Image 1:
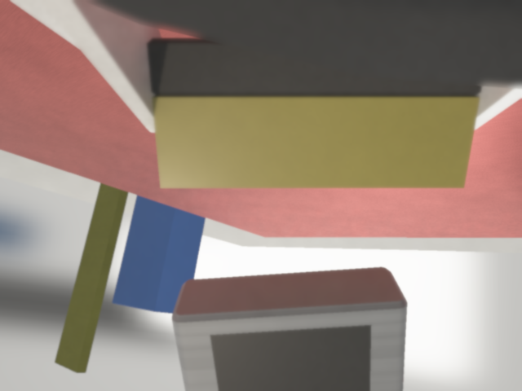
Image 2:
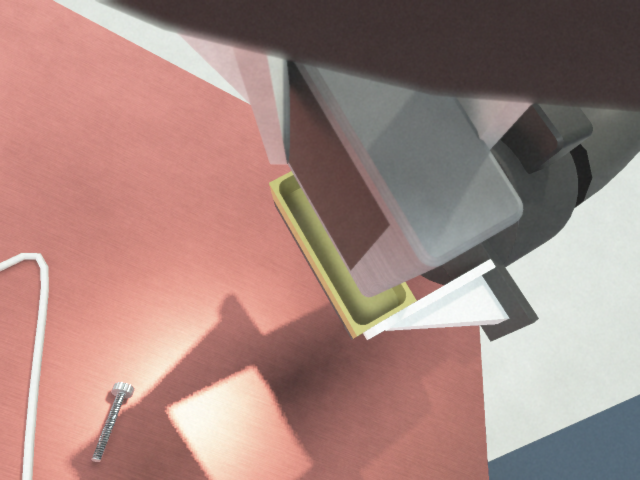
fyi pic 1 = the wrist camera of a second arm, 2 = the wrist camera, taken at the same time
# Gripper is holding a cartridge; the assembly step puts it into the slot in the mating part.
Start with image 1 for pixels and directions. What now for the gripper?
Tilt the cartridge's tail end 4° to the left, pivoting on its leading end. Shift the cartridge 4 mm to the right and 2 mm away from the viewer. Then slide it straight in.
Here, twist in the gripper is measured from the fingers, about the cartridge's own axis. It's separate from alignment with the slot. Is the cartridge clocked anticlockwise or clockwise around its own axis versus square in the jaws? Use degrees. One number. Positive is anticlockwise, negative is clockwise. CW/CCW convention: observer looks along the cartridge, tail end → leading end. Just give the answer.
29
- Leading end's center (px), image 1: [287, 289]
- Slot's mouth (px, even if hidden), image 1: [307, 170]
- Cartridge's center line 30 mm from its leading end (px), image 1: [293, 385]
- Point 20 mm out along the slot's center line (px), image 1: [304, 252]
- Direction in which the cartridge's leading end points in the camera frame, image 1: [-0.07, -0.93, -0.36]
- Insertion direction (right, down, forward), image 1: [0.00, -0.94, -0.35]
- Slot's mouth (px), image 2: [341, 240]
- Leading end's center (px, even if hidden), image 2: [343, 200]
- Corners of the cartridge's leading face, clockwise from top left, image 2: [275, 135], [321, 111], [413, 268], [366, 295]
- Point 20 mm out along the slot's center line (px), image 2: [344, 224]
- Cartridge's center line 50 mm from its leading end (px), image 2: [366, 131]
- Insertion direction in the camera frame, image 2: [-0.02, 0.24, 0.97]
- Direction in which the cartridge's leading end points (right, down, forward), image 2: [-0.05, 0.17, 0.98]
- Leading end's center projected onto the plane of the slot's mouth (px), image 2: [338, 228]
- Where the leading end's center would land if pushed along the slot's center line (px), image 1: [289, 172]
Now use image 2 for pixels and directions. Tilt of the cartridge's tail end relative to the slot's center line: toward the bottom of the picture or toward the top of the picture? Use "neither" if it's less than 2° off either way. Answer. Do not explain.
Down
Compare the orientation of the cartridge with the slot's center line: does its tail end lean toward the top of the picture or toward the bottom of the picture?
Down
